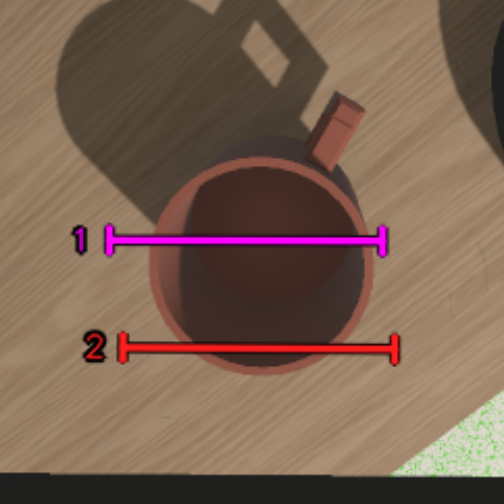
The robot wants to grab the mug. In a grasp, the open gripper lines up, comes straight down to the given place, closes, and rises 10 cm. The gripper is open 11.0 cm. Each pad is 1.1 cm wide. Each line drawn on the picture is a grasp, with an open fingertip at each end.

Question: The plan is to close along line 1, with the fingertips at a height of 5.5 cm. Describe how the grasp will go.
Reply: It's held firmly, and lifts cleanly.
